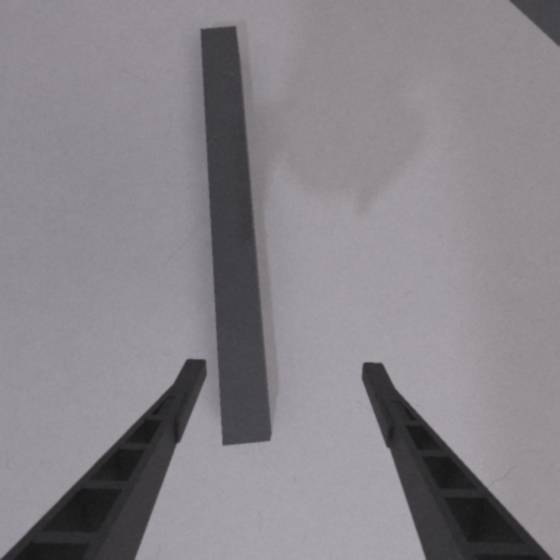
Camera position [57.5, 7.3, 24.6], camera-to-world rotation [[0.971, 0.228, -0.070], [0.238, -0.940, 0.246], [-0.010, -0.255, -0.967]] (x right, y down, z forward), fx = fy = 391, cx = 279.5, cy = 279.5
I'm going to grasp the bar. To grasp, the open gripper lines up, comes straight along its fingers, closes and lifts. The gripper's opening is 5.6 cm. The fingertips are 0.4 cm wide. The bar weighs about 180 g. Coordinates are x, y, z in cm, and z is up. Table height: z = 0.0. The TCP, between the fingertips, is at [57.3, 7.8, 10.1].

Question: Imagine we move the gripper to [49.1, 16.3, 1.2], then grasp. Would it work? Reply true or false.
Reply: false

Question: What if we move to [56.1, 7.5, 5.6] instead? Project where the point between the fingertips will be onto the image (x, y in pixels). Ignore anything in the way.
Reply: [256, 371]

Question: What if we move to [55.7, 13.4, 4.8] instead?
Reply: [278, 260]

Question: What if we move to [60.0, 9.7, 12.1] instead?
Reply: [379, 326]

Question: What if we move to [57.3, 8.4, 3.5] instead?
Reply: [286, 361]
